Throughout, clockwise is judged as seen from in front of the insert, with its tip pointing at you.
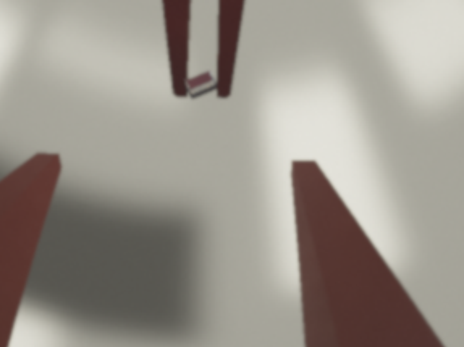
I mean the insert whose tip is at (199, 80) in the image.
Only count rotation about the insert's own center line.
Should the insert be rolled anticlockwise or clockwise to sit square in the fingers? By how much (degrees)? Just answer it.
clockwise, 24°
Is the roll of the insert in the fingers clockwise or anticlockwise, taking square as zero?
anticlockwise
